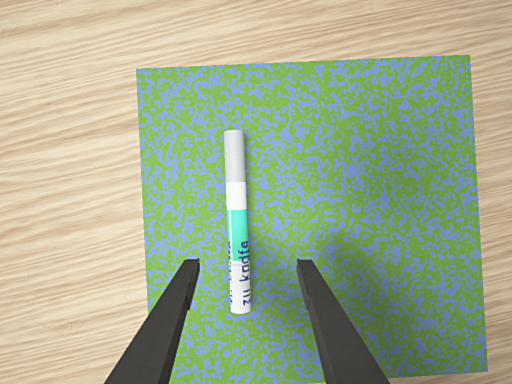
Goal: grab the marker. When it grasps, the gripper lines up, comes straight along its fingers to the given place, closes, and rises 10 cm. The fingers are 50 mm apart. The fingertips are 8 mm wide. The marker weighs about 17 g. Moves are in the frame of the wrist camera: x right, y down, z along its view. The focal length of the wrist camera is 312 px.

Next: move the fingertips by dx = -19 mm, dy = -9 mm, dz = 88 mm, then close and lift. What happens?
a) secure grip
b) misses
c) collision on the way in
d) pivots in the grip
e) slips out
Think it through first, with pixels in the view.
Open fingertips: (195, 228) and (258, 228)
Their height above the table: 5 mm
Way in: clear.
The fingers overlap it by 13 mm from their tips.
Width at the pads: 16 mm
Once gripped, the pads press on it head-on.
Weight: about 17 g
Center of mass: (237, 220)
The pads can hold that.
Answer: a
